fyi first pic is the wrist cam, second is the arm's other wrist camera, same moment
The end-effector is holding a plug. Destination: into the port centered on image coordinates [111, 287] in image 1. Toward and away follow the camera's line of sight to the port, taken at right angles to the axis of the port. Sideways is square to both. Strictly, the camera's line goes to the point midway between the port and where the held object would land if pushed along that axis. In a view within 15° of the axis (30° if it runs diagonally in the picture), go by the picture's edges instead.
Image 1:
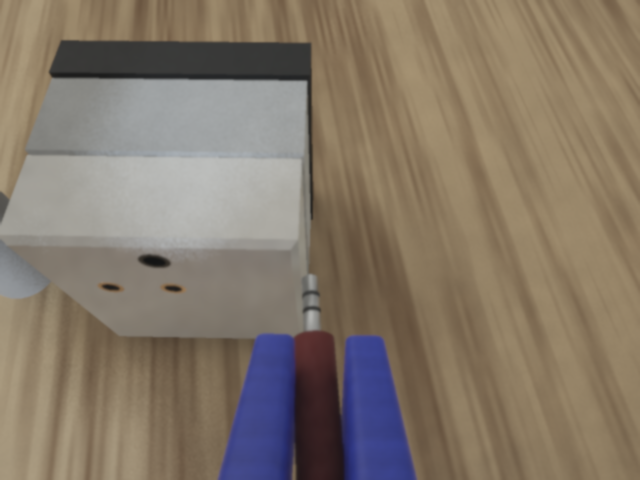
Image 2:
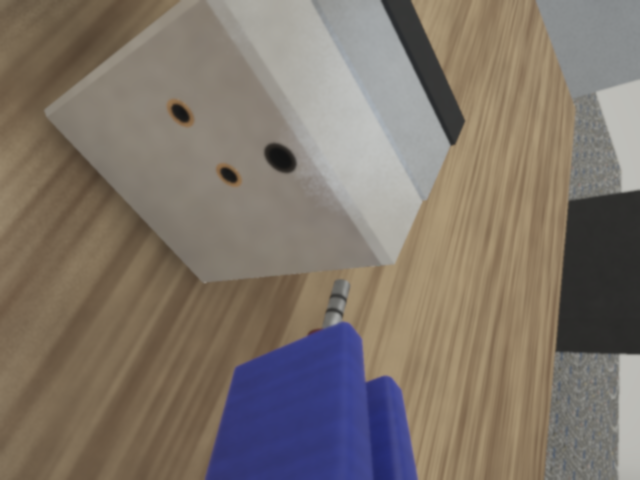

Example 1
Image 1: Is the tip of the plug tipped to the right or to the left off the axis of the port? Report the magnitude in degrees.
1° left
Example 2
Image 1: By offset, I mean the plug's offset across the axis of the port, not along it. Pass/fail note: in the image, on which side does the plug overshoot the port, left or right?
Right
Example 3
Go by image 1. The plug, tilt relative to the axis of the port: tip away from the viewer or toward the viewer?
away
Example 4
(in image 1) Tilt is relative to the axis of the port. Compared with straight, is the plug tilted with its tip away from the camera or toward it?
It's tilted with its tip away from the camera.
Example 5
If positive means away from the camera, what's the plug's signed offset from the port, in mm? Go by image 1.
-18.9 mm
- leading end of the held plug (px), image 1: (310, 277)
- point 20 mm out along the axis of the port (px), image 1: (89, 379)
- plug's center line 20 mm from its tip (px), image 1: (315, 371)
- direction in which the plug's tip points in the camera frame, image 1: [-0.05, -0.79, 0.62]
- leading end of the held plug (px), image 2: (342, 282)
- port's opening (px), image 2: (180, 113)
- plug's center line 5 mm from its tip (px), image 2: (337, 302)
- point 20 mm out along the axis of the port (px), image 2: (102, 185)
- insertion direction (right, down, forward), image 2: [0.42, -0.70, 0.58]
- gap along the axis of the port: 0.4 mm
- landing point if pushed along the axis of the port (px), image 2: (343, 281)
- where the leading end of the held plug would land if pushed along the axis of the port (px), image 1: (310, 275)
